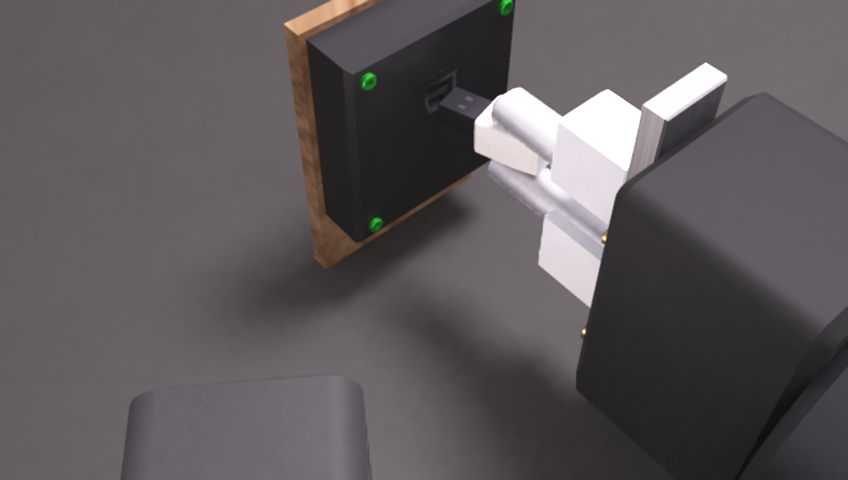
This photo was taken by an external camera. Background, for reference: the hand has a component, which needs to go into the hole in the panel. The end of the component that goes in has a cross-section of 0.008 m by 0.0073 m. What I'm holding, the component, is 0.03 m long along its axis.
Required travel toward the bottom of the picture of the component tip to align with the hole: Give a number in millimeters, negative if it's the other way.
-1.5
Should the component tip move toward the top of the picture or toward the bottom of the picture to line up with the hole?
up
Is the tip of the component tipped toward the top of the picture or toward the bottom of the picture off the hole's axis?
down
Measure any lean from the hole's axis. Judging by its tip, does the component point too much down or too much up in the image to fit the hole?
down
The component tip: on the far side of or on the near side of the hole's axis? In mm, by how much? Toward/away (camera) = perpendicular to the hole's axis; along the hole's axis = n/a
near side, 1.1 mm
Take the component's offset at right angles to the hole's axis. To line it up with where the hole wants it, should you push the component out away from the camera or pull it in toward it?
Push out
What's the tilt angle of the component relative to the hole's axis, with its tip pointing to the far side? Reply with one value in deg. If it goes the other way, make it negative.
-7
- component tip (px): [446, 106]
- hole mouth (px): [440, 93]
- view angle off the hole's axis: 56°
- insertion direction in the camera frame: [-0.65, -0.58, 0.49]
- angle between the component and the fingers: 15°
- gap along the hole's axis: 4.6 mm
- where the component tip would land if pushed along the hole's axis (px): [434, 96]
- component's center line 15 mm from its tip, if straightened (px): [487, 137]
